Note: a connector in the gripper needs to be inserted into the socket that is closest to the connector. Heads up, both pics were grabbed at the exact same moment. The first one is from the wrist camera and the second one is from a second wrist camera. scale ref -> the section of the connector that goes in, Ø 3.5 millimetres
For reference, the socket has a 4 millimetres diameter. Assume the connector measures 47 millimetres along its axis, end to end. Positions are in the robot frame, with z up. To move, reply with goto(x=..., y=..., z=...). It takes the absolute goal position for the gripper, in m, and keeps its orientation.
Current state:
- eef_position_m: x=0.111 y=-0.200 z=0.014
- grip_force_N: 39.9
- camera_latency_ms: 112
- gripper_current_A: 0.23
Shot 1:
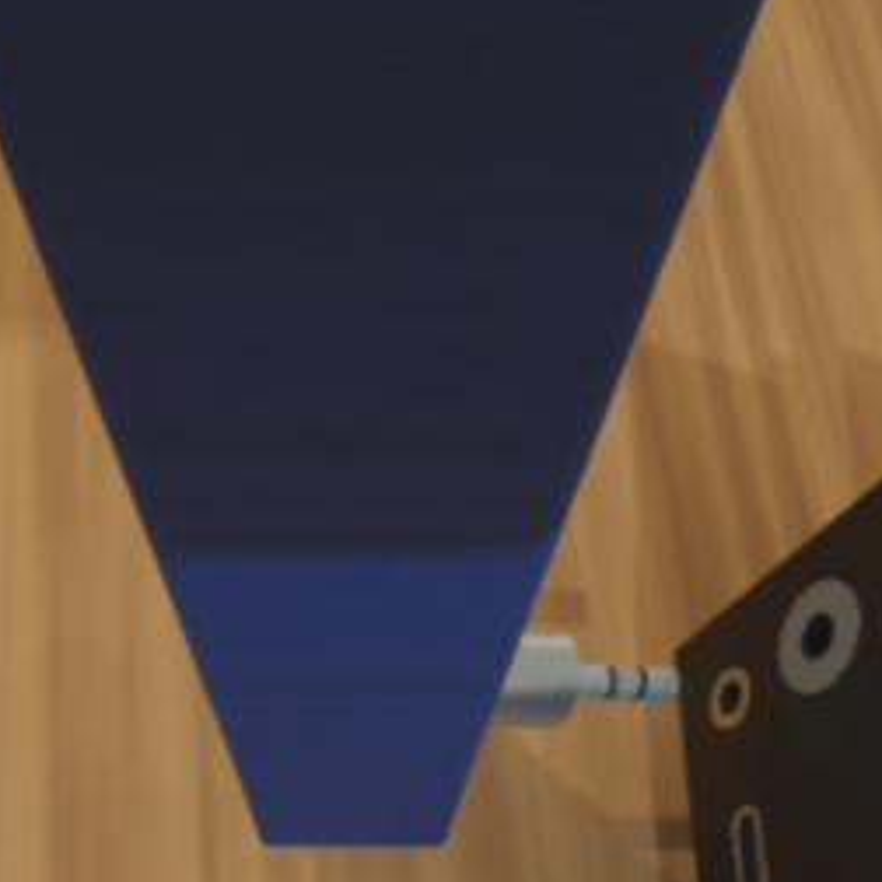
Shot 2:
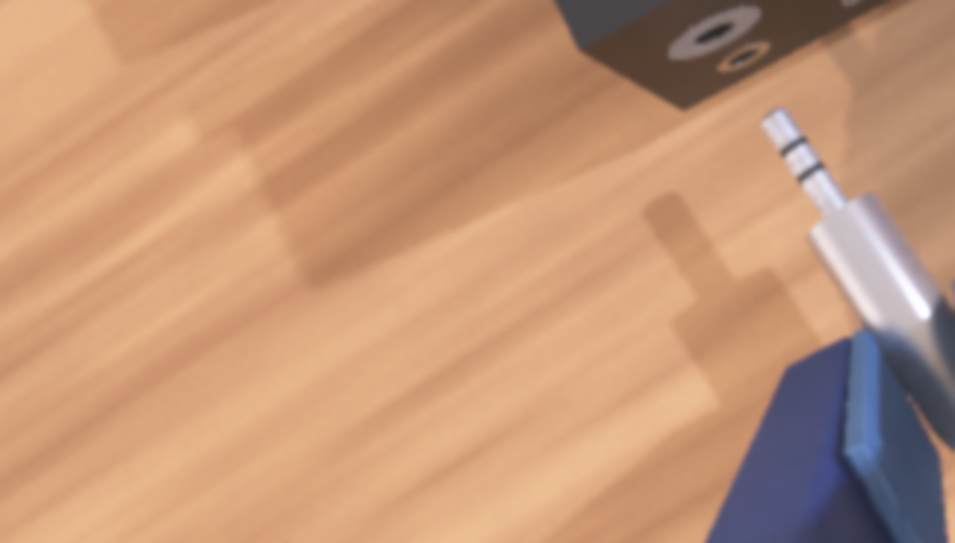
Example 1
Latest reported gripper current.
0.23 A

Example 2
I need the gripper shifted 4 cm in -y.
goto(x=0.111, y=-0.240, z=0.014)
